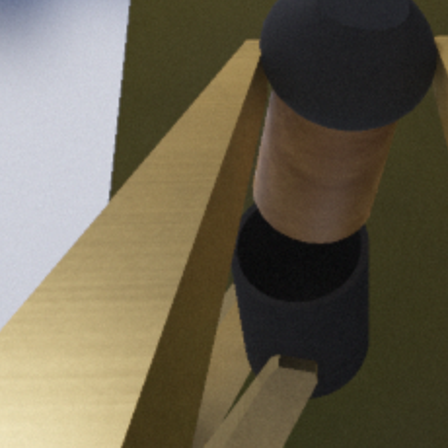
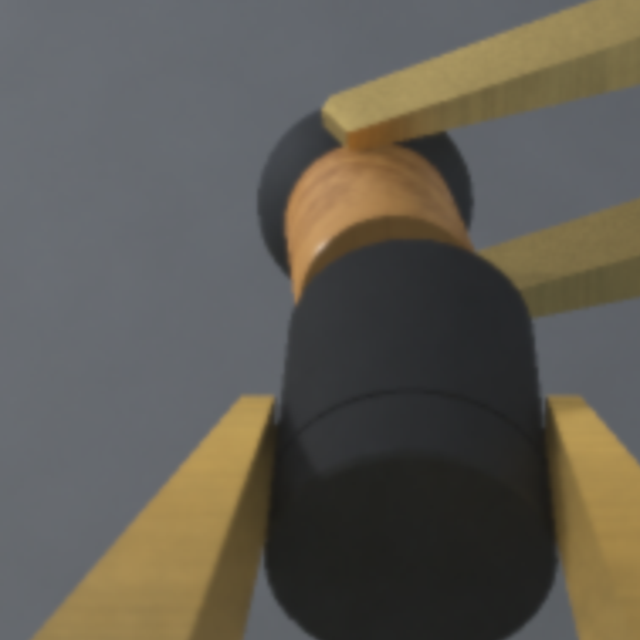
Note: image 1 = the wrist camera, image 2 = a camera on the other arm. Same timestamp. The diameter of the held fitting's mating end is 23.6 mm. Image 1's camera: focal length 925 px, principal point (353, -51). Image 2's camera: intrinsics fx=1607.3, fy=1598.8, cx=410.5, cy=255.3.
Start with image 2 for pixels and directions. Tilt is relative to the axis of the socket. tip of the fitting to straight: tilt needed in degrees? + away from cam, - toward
+12°
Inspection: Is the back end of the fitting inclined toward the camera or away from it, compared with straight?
The back end is inclined 12° away from the camera.
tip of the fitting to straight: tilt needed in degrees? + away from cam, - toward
+12°
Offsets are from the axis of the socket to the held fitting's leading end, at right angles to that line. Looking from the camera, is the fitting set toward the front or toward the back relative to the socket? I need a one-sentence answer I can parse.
It is set toward the back.
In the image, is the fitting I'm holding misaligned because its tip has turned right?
Yes
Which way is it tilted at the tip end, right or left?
right
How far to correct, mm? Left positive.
-2.3 mm
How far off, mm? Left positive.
2.3 mm
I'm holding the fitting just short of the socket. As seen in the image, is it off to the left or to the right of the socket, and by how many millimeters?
To the left, 2.3 mm
